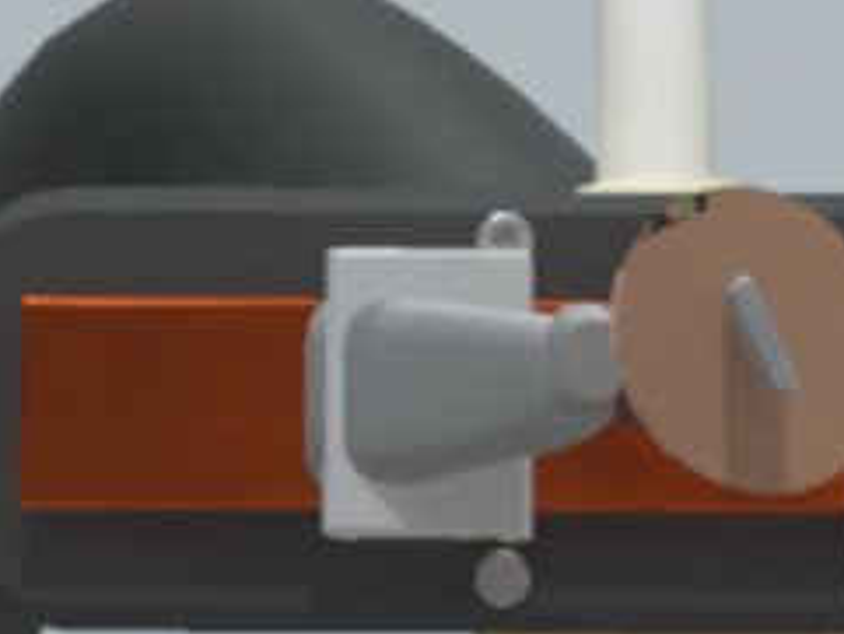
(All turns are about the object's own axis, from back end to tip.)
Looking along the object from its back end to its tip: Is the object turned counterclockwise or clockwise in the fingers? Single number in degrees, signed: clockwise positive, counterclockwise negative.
25
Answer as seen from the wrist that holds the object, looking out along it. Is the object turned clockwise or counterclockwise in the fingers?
clockwise
